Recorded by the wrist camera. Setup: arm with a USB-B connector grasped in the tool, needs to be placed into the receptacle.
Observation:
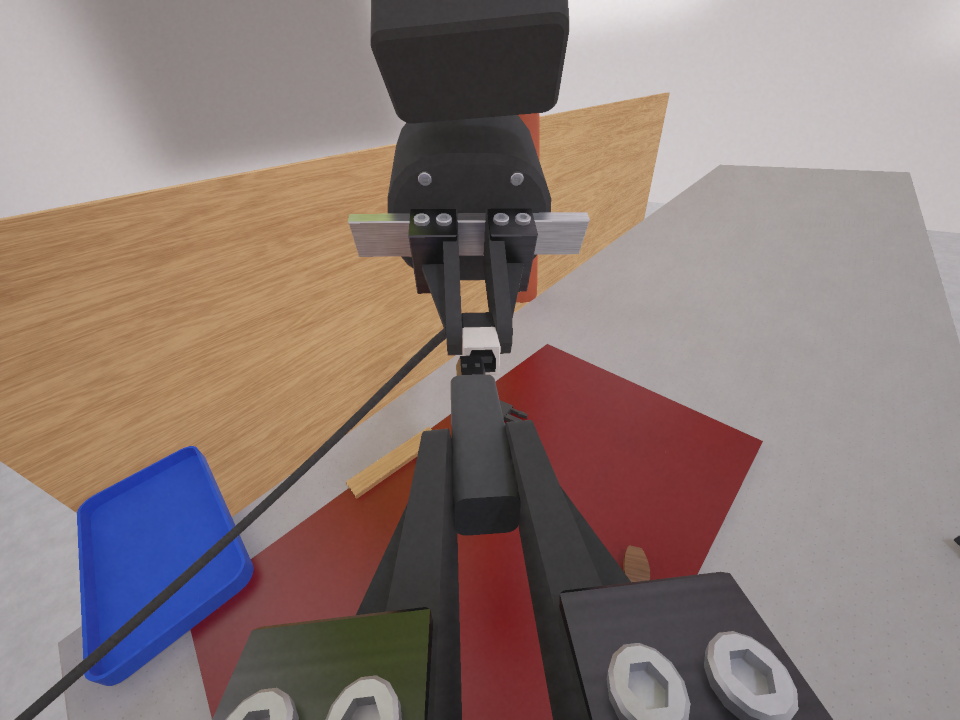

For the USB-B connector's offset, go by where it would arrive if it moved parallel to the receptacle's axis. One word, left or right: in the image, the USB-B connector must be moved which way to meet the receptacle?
right
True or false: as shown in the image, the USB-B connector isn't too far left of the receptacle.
False
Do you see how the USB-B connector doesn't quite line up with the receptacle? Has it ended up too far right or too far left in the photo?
It's ended up too far left.
